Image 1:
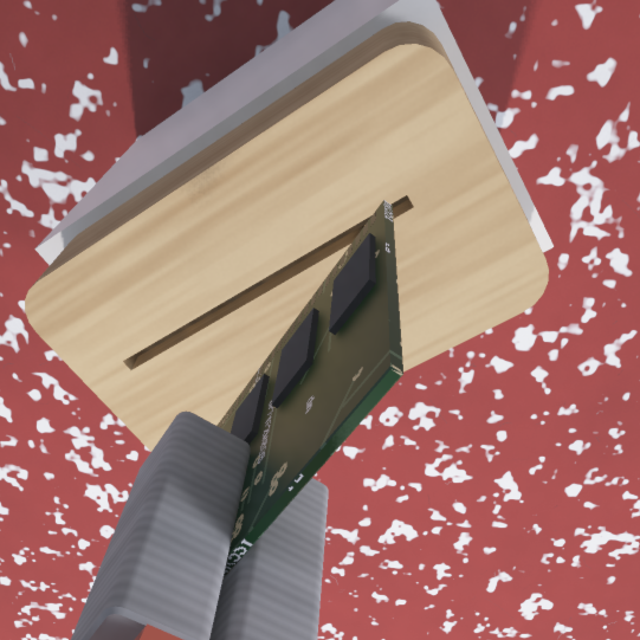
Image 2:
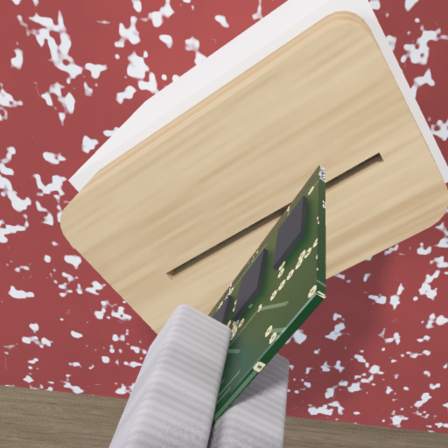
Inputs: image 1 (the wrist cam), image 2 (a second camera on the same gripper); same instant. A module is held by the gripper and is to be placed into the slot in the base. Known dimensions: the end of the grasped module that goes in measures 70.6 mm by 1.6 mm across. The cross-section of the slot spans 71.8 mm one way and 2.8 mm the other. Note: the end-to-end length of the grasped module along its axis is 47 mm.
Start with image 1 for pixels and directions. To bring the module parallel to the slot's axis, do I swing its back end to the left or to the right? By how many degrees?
0°
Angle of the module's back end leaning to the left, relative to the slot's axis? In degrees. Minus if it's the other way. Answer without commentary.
0
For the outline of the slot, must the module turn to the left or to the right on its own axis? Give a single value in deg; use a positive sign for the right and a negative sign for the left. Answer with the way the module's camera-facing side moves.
23
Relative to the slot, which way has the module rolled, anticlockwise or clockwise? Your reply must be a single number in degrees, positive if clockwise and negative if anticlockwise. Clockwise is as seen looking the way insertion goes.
-23
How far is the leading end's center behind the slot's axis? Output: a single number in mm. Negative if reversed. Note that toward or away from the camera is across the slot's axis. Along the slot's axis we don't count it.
-2
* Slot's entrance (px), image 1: [258, 289]
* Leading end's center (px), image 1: [264, 368]
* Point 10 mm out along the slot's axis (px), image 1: [251, 311]
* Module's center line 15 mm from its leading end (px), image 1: [253, 419]
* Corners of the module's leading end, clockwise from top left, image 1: [378, 206], [386, 213], [177, 492], [169, 488]
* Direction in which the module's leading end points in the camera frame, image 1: [0.02, -0.59, 0.81]
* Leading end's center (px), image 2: [233, 285]
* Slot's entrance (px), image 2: [267, 221]
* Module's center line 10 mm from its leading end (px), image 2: [227, 309]
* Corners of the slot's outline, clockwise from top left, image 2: [166, 273], [378, 152], [383, 161], [172, 279]
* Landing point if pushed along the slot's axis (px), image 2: [249, 223]
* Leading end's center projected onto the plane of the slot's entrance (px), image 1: [283, 286]
